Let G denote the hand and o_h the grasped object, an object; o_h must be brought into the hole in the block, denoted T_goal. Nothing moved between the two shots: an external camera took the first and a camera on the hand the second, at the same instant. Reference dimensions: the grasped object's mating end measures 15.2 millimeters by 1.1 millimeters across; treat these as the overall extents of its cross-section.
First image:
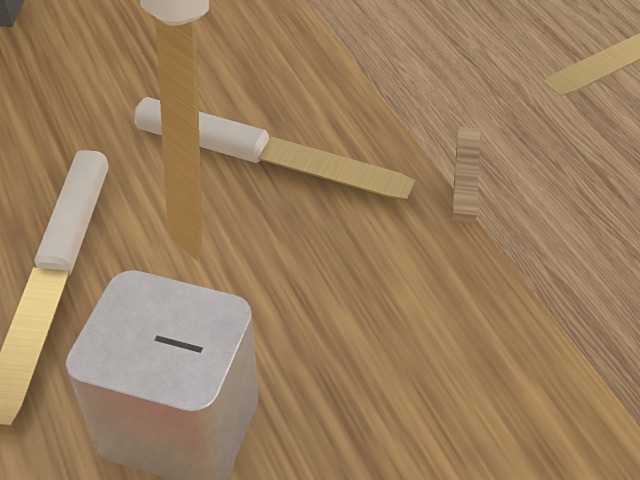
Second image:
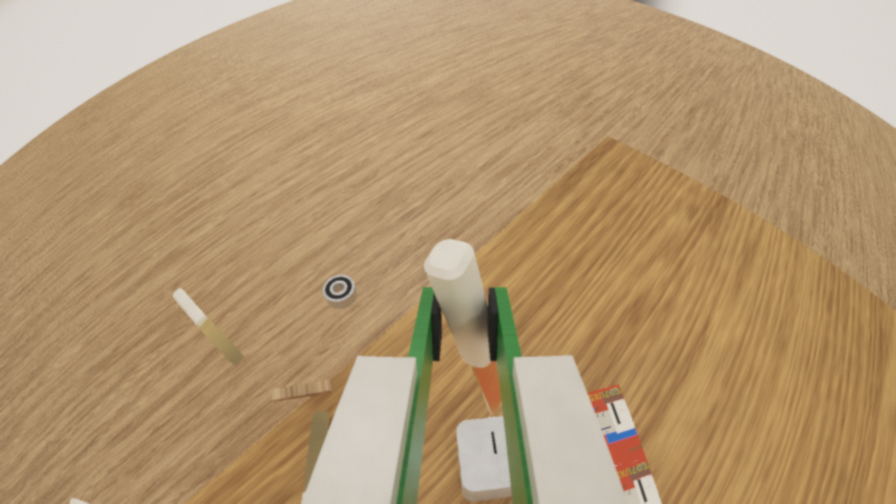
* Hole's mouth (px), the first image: x=178, y=344
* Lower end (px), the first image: x=185, y=249
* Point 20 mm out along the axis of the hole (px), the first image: x=171, y=307
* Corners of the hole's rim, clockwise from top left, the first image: x=156, y=335, x=203, y=347, x=200, y=353, x=153, y=340
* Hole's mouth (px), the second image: x=494, y=442
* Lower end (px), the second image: x=498, y=406
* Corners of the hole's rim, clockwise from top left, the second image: x=490, y=431, x=494, y=431, x=497, y=453, x=494, y=454
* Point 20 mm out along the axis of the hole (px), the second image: x=496, y=434
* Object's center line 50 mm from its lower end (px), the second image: x=486, y=372
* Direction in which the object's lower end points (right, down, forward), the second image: [0.19, 0.64, 0.74]
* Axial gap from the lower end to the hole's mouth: 51 mm
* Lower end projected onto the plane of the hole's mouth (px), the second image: x=492, y=431
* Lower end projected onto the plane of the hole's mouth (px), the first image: x=201, y=351
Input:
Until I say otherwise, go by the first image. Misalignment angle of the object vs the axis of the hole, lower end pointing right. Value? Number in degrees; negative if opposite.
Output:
-5
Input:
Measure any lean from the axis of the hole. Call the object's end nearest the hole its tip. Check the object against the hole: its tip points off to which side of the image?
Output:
Left
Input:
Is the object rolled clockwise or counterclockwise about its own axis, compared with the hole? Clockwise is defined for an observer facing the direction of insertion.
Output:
Clockwise
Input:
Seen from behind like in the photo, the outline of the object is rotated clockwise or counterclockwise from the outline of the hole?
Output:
clockwise
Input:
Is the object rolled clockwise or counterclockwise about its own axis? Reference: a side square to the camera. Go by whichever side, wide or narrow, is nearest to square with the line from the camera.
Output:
Counterclockwise
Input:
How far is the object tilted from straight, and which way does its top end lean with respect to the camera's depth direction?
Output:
9 degrees, top end away from the camera
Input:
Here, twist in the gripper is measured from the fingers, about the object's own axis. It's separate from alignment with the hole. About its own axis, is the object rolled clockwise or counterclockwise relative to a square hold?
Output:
Clockwise
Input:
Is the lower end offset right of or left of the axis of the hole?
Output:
Right
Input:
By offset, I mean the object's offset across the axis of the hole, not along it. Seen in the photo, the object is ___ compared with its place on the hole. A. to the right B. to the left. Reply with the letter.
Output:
A
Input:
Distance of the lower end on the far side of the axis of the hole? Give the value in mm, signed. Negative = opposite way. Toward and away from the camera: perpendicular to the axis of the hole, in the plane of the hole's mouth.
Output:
-4
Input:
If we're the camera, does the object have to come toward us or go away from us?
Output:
away from us
